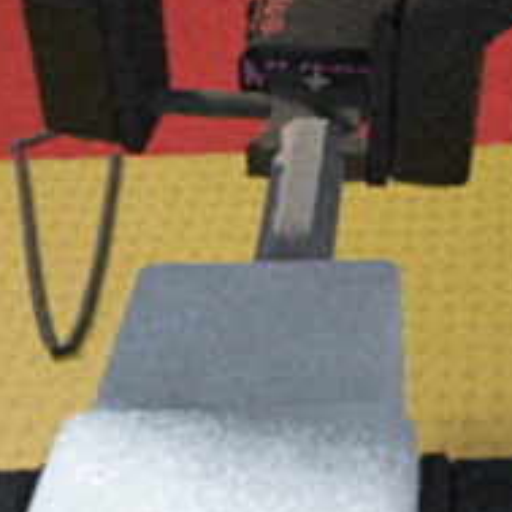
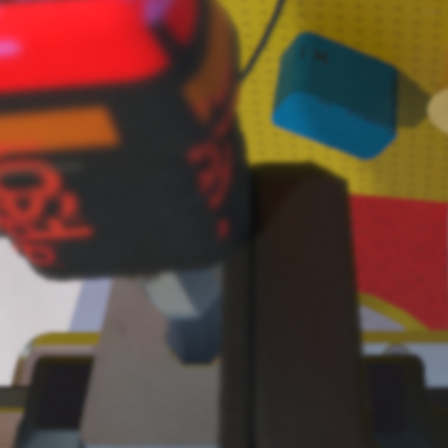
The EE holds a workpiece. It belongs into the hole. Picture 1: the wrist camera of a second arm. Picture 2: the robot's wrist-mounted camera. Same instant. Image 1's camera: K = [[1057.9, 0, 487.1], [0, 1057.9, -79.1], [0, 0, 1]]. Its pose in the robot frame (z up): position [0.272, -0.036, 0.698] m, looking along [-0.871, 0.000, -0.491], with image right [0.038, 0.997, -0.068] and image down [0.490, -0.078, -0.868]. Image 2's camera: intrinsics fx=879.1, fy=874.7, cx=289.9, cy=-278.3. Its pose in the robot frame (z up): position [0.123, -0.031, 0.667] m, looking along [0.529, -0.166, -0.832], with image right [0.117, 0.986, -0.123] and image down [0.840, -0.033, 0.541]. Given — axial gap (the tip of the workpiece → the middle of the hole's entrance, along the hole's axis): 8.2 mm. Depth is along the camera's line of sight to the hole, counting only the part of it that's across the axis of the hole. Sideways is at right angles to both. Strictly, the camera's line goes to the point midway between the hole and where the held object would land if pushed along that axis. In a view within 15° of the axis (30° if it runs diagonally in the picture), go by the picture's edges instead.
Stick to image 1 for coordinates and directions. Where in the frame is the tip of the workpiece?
(292, 273)
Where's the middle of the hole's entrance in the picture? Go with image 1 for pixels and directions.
(278, 353)
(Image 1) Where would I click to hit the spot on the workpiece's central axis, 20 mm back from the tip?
(320, 95)
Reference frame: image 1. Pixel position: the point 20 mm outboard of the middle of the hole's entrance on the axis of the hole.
(308, 180)
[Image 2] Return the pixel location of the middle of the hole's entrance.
(201, 324)
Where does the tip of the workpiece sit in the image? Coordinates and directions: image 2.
(186, 278)
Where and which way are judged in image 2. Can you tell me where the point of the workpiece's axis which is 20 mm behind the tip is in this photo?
(141, 197)
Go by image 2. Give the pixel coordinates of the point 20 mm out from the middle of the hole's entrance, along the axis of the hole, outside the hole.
(162, 204)
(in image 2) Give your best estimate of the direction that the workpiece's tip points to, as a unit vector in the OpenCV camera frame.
[0.09, 0.74, 0.67]
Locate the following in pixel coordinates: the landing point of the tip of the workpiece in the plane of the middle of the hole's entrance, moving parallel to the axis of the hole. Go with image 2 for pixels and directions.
(201, 324)
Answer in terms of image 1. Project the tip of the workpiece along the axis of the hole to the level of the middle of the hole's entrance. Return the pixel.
(278, 353)
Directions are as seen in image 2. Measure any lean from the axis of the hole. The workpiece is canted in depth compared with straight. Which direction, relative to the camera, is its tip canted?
Away from the camera
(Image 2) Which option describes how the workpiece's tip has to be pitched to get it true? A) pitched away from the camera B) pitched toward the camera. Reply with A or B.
B
